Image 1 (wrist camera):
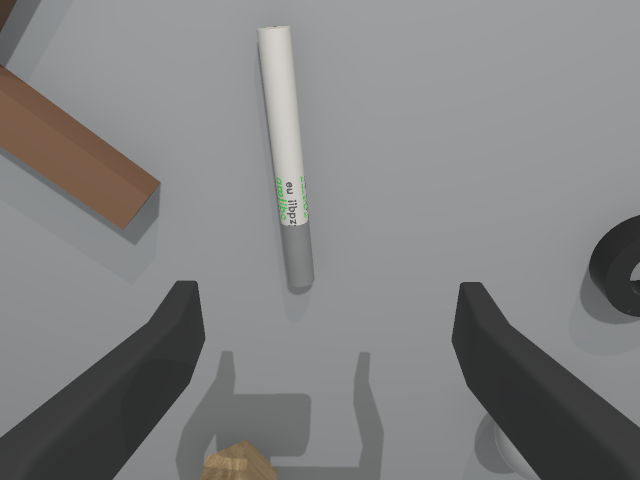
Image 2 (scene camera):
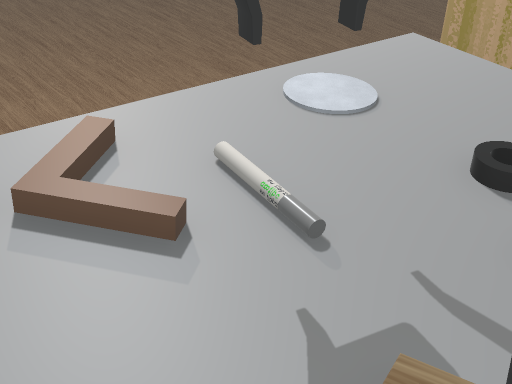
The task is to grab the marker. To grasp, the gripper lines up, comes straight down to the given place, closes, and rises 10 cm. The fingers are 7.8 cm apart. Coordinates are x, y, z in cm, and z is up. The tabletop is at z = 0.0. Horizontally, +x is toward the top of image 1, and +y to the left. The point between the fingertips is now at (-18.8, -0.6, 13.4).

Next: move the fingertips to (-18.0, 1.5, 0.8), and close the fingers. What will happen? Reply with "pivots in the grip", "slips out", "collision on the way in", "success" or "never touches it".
success

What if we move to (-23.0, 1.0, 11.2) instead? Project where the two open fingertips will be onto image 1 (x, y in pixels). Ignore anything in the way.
(185, 365) and (385, 367)

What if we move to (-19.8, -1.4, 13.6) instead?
(229, 344) and (478, 346)

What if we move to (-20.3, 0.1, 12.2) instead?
(193, 327) and (419, 329)

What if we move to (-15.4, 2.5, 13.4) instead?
(75, 211) and (357, 212)

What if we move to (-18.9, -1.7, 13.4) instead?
(238, 315) and (491, 317)

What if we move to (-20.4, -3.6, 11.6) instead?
(301, 319) and (522, 321)

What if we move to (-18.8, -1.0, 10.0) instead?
(234, 257) and (445, 258)
